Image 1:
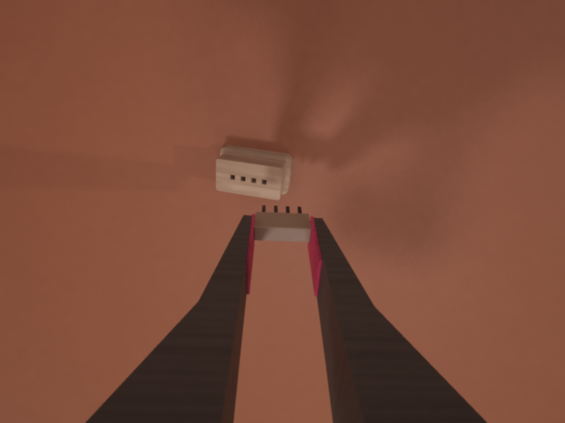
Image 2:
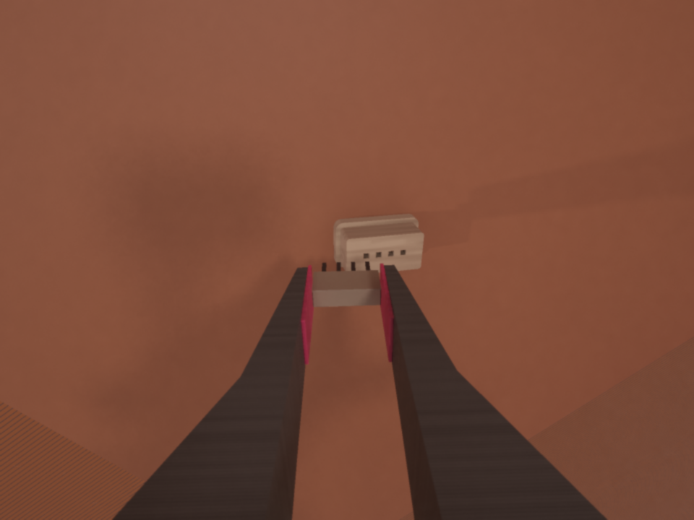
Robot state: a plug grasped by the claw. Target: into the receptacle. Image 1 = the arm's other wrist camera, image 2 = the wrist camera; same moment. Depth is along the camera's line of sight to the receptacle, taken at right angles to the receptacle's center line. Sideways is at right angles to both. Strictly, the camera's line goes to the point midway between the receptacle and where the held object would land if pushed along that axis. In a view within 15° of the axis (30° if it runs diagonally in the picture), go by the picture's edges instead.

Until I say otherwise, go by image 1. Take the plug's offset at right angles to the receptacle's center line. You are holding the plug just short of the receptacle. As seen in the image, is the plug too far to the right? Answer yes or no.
Yes
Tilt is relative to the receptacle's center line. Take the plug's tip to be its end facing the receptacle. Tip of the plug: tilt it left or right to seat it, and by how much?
Right by 11°
